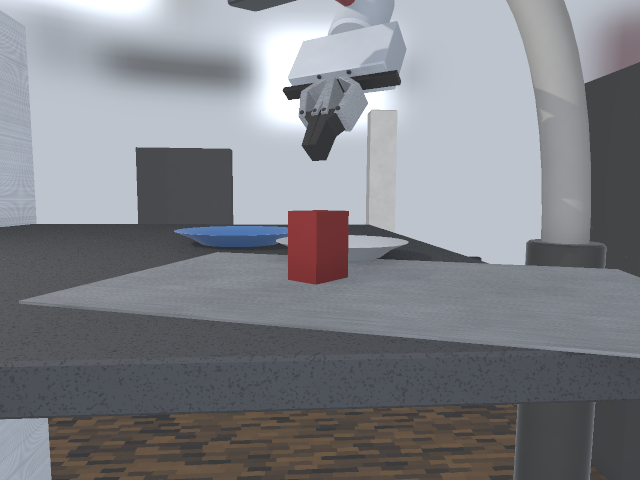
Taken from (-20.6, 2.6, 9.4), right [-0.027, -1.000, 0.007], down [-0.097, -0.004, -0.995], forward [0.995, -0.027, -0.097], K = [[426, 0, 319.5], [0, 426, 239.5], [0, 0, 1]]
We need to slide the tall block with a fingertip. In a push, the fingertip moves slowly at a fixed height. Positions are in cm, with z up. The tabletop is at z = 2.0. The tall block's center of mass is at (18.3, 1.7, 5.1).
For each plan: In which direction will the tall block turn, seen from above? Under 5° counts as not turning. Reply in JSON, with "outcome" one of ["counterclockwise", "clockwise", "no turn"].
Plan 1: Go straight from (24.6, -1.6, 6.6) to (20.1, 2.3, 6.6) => {"outcome": "counterclockwise"}
